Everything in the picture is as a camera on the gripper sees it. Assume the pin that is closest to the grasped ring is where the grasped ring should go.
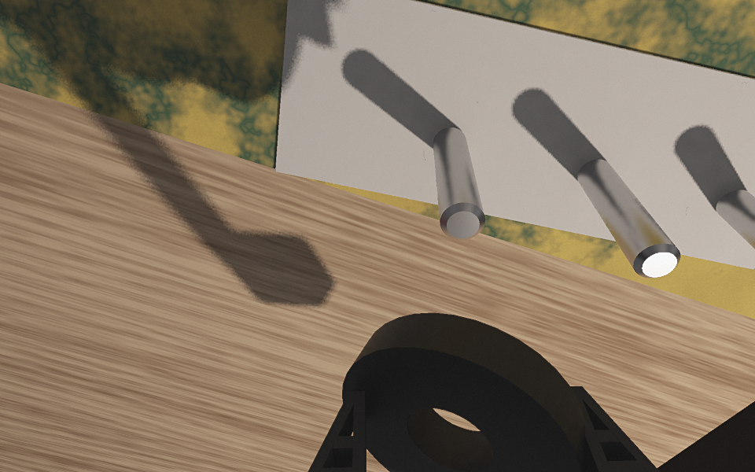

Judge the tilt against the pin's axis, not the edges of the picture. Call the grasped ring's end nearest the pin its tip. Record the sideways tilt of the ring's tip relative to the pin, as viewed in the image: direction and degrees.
Right, 21°

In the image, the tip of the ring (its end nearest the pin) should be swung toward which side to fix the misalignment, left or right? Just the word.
left

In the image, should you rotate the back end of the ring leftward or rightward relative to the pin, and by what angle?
Rightward, 21°

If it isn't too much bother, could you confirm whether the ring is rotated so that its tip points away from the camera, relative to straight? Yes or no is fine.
Yes

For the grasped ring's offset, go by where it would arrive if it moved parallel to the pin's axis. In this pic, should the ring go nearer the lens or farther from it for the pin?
Nearer

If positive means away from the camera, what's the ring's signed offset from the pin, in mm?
+13 mm

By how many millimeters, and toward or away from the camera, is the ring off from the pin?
13 mm away from the camera.

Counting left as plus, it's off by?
6 mm

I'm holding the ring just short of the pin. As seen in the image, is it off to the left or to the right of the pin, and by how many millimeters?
To the left, 6 mm
